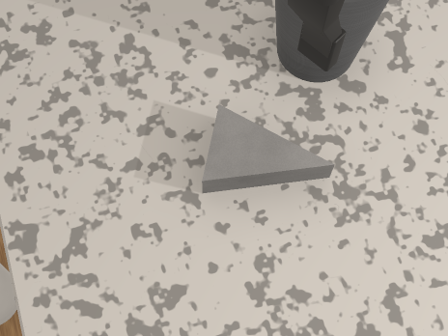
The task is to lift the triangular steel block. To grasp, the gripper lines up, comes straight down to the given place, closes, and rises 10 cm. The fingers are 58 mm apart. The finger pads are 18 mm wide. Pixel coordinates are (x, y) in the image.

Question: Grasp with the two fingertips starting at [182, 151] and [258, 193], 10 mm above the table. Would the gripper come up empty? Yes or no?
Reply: Yes
